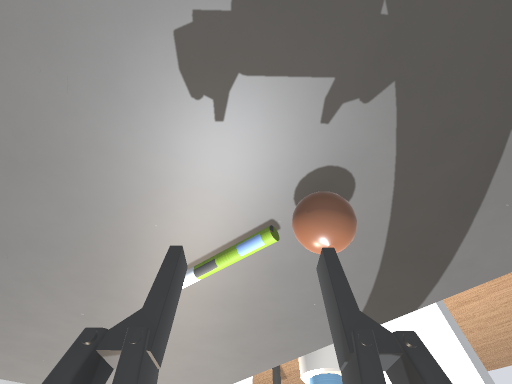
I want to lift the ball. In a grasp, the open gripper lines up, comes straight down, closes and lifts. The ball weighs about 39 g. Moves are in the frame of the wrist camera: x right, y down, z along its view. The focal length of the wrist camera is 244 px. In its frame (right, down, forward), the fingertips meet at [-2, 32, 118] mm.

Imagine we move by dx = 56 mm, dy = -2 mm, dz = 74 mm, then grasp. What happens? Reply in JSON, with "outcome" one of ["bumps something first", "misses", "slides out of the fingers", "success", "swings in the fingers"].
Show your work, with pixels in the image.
Open fingertips: [283, 229] and [365, 230]
Their height above the table: 31 mm
Way in: clear.
The fingers overlap it by 19 mm from their tips.
Width at the pads: 47 mm
Once gripped, the pads press on it about 10° from head-on.
Weight: about 39 g
Center of mass: [323, 222], 2 mm horizontally from the middle of where it's gripped
The pads can hold that.
Answer: {"outcome": "success"}

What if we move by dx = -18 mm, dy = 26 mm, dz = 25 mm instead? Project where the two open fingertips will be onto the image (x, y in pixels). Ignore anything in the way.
[166, 290] and [277, 291]

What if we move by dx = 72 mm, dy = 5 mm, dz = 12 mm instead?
[326, 260] and [447, 262]

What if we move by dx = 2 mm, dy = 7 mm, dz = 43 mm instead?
[206, 249] and [304, 251]

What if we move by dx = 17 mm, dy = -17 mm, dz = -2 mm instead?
[220, 221] and [356, 223]

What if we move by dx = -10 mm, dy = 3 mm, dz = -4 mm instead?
[161, 265] and [300, 267]

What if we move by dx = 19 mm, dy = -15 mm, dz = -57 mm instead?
[194, 257] and [450, 261]

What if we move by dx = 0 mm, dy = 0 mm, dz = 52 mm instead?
[206, 237] and [299, 238]

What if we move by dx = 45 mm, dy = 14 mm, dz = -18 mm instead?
[282, 302] and [438, 304]
